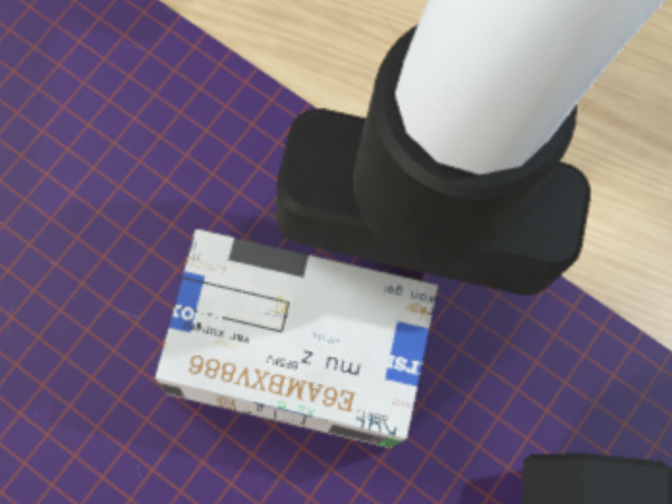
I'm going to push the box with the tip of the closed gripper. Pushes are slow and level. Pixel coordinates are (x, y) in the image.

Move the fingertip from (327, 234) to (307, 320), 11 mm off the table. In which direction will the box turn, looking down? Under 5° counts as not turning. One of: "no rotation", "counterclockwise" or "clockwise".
no rotation
